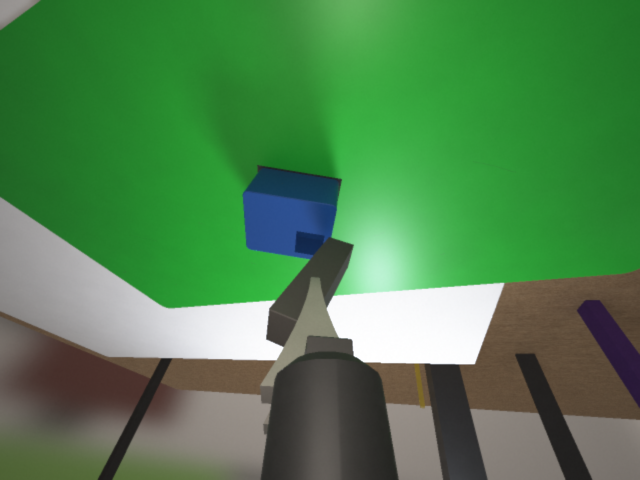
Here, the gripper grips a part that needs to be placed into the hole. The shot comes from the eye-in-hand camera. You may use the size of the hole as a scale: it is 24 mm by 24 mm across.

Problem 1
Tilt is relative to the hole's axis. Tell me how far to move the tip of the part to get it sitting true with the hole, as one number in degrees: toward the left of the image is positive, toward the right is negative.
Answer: 15°
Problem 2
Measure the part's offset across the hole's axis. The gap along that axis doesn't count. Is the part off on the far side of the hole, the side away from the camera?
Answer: No
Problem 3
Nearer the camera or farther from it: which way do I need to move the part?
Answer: Farther from it.
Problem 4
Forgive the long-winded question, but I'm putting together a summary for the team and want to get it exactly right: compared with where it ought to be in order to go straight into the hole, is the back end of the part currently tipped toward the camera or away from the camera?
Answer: Toward
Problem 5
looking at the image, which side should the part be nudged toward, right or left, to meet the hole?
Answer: left
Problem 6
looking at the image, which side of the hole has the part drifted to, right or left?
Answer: right
